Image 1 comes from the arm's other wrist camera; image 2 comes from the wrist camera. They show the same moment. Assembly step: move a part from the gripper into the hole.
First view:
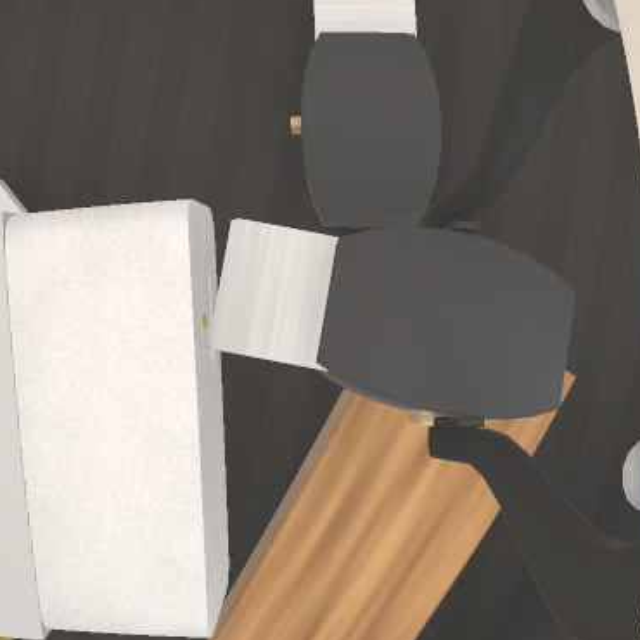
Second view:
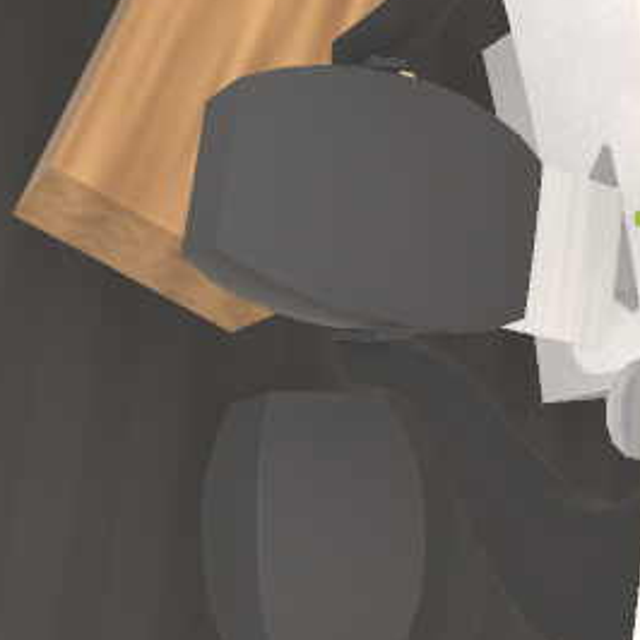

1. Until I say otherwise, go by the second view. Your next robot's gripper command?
Swing the part's tail end 11° toward the bottom of the picture and 8° nearer to the camera, pivoting on its leading end. Turn it 11° anticlockwise, as seen from its tail end. Move the part 5 mm toward the top of the picture and 1 mm further from the camera. Then guide it straight in.
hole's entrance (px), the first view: (209, 318)
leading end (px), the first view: (220, 284)
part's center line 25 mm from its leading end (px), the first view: (378, 314)
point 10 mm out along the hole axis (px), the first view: (274, 316)
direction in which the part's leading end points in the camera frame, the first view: [-0.98, -0.19, 0.07]
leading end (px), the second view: (605, 270)
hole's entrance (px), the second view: (608, 231)
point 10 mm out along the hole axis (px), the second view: (554, 229)
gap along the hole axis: 2 mm
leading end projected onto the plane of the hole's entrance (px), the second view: (615, 271)
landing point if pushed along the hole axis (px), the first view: (208, 284)
